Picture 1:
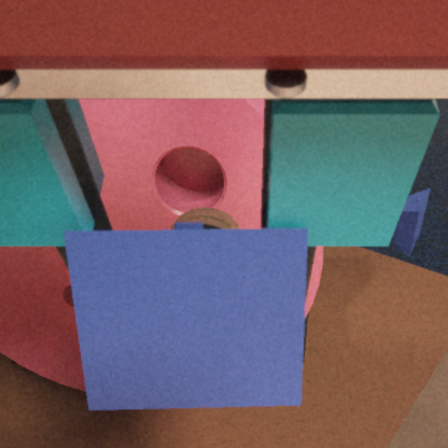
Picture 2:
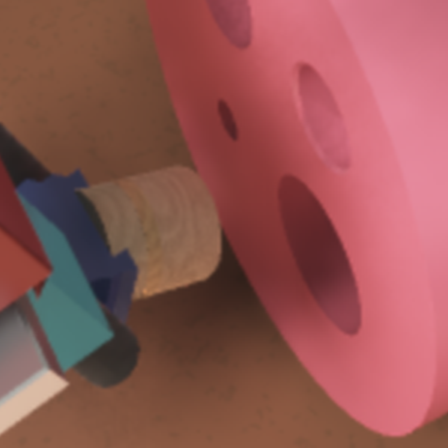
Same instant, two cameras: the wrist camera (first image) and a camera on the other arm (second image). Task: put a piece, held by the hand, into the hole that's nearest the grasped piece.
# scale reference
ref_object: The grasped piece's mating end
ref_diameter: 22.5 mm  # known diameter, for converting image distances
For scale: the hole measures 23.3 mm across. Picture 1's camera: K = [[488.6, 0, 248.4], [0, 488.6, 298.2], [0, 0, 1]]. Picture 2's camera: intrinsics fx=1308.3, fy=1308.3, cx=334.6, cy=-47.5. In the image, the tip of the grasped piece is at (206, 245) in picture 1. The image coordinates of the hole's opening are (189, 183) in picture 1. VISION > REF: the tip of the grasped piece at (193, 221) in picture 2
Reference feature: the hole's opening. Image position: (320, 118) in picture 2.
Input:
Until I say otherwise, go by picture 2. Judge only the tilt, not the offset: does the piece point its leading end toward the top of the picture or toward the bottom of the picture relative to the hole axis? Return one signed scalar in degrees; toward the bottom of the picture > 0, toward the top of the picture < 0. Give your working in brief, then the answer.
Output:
Leading end at (193, 221)
20 mm back along its center line: (100, 246)
If it were straight, that would be at (97, 262)
The difference has a component of 14.3 px toward the top of the picture
At about 5.35 px/mm, that's 14.3 / 5.35 = 2.7 mm
Its back end leans asin(2.7 / 20) = 8° that way, so its leading end points toward the bottom of the picture
Answer: 8

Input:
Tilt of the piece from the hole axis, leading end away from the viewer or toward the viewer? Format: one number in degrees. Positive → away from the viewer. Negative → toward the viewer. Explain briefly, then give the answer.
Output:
If it were straight, the piece would be seen about 77° from end-on
It's seen about 63° from end-on
Its back end leans 77 - 63 = 14° toward the viewer, so its leading end points away from the viewer
Answer: 14

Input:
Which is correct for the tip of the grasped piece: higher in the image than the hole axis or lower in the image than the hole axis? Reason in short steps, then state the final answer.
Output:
Leading end at (193, 221), hole at (320, 118)
Gap along the axis ≈ 32.9 mm
Pushed straight in, it lands at (338, 158)
Its miss has a component of 44.0 px toward the bottom of the picture
Scale that way ≈ 4.88 px/mm
Offset = 44.0 / 4.88 = 9.0 mm
Answer: Lower
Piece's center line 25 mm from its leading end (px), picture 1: (201, 272)
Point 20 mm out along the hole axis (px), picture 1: (182, 210)
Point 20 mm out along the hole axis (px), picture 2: (233, 154)
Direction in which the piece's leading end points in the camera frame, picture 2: [0.81, -0.12, 0.57]
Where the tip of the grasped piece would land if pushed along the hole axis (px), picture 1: (212, 196)

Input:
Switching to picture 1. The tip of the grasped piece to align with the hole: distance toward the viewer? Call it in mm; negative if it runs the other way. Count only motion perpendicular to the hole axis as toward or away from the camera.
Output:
2.9

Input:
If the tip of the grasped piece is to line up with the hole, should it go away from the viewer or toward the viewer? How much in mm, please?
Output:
2.9 mm toward
